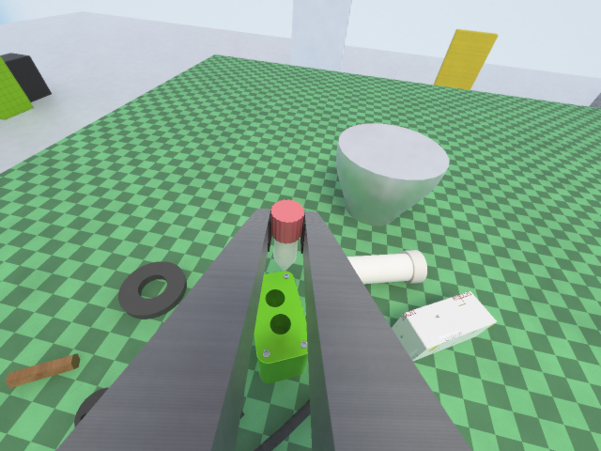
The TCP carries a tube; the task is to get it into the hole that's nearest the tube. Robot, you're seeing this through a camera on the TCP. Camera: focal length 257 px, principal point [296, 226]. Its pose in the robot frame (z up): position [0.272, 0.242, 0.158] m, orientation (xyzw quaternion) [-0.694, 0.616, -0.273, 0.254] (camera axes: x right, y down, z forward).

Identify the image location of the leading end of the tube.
[284, 268]
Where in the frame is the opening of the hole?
[275, 298]
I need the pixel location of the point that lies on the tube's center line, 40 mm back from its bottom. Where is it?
[287, 217]
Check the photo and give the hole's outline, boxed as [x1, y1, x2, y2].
[265, 289, 284, 307]
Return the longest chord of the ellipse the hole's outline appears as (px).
20 px
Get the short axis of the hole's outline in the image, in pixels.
18 px
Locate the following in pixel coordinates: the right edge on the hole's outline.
[284, 298]
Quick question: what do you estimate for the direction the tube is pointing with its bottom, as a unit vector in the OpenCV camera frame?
[-0.07, 0.69, 0.72]
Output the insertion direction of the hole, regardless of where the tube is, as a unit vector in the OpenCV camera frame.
[-0.07, 0.69, 0.72]
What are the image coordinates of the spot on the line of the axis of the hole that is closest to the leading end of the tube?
[275, 264]
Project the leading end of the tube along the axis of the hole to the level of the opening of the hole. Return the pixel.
[282, 301]
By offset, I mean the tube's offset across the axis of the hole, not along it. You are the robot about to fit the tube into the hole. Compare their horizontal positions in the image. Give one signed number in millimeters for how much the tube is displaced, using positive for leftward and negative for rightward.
-5.0 mm
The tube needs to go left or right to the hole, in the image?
Left
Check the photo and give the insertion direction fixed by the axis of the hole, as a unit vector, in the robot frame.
[0.00, 0.00, -1.00]
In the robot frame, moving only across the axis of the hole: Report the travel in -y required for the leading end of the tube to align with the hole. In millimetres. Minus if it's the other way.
-5.3
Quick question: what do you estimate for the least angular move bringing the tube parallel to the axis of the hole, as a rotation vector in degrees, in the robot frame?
[0, 0, 0]
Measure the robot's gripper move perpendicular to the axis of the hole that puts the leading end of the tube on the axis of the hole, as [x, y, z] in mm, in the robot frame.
[2.2, 5.3, 0.0]
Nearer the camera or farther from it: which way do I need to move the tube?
Farther from it.
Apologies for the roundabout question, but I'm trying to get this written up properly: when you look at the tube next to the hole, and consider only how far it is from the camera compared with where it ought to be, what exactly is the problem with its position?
It's too close to the camera
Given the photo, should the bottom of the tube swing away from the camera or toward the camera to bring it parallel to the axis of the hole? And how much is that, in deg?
0°
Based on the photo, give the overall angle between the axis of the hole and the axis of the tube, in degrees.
0°
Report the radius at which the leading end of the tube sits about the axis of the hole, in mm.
5.7 mm
